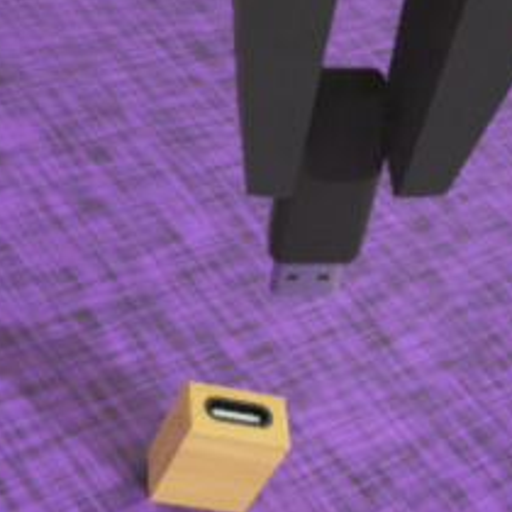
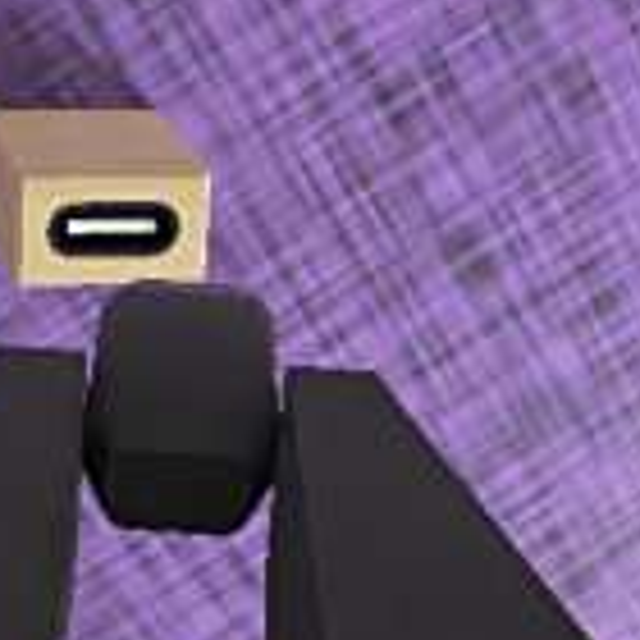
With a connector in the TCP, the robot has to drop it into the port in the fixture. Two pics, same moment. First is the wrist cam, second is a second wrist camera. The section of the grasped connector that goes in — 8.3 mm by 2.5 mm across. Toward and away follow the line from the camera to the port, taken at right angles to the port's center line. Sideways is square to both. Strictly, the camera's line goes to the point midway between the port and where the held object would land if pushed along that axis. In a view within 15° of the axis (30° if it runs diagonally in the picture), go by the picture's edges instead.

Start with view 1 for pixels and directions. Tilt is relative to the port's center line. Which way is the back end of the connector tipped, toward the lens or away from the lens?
Toward the lens
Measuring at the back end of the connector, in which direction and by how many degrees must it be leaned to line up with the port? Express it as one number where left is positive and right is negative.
-14°
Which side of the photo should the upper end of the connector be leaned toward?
The right.
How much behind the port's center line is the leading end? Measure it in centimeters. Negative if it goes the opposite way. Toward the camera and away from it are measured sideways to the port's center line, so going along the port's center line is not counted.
0.23
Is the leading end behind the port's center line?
yes
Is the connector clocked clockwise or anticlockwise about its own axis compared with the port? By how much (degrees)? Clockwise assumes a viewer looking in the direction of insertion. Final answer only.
clockwise, 1°
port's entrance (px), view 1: (238, 412)
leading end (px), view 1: (302, 289)
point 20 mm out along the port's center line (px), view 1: (299, 313)
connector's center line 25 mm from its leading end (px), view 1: (340, 115)
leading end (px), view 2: (188, 298)
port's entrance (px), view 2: (114, 230)
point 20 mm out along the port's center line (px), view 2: (180, 327)
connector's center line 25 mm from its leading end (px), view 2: (179, 461)
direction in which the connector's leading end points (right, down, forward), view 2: [0.00, -0.40, 0.92]
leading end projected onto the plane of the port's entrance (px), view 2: (115, 196)
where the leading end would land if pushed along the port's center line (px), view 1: (237, 397)
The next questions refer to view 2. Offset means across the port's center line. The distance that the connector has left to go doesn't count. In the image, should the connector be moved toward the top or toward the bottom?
Bottom
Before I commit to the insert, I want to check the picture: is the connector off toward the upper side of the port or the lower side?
It's off toward the upper side in the picture.
